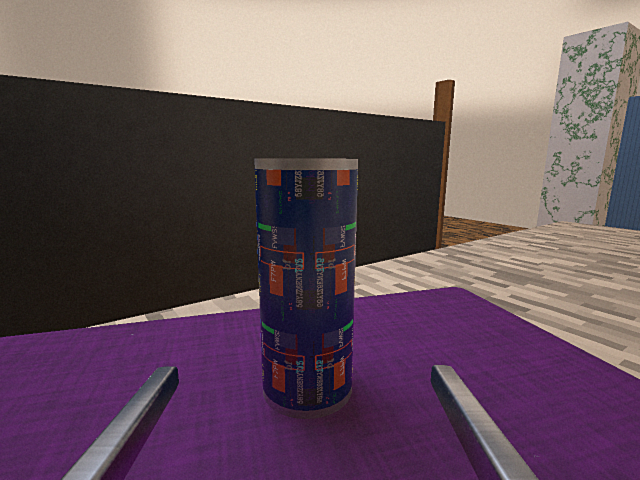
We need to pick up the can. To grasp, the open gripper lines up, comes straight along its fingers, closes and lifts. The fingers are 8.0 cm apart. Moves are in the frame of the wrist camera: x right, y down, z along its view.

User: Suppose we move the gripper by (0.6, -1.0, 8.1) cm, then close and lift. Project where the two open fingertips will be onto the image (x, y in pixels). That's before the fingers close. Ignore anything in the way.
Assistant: (249, 300) and (395, 300)

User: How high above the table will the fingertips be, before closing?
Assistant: 5.9 cm

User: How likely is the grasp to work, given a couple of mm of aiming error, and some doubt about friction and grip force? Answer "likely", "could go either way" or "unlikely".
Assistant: could go either way

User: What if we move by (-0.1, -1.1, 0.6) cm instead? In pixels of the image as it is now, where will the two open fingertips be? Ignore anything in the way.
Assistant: (183, 335) and (422, 334)

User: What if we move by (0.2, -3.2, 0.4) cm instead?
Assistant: (189, 273) and (432, 273)

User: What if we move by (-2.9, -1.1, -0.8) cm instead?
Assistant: (67, 348) and (341, 347)

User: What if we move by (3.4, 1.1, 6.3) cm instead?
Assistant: (299, 349) and (460, 349)
